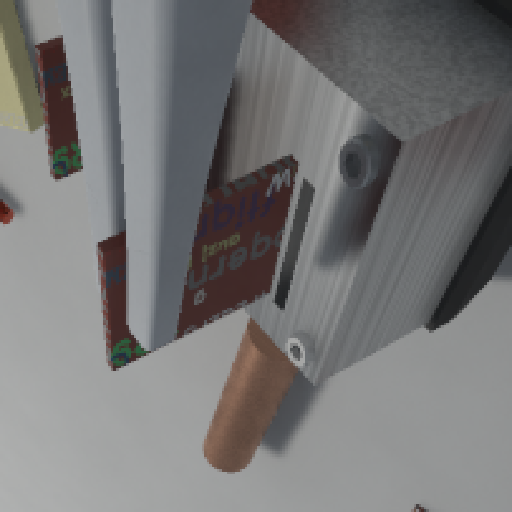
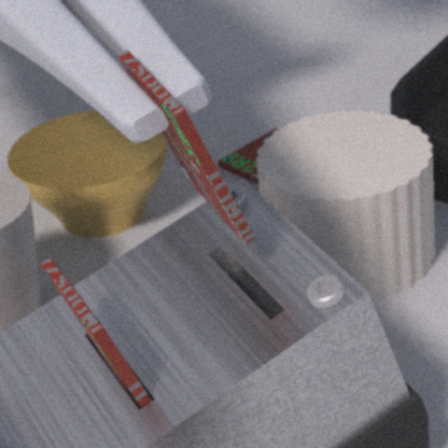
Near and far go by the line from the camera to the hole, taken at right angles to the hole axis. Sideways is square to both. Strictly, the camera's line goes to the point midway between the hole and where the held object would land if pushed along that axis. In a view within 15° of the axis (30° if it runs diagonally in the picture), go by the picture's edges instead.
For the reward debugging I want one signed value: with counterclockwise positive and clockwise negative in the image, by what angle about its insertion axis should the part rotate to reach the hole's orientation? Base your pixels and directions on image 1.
2°
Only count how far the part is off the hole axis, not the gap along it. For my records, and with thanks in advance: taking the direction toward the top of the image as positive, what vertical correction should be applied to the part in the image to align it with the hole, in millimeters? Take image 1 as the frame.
-3.7 mm
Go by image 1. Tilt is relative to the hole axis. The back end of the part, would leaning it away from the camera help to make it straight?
No
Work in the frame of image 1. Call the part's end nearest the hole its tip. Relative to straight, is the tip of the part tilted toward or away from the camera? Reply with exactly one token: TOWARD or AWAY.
TOWARD
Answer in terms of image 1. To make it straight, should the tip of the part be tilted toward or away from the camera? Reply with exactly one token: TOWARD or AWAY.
AWAY
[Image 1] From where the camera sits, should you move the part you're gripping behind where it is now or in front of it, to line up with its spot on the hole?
Behind
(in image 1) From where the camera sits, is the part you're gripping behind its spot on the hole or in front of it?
In front
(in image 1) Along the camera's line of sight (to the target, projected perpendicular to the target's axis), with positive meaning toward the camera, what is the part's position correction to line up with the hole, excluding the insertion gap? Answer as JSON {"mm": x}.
{"mm": -10.8}
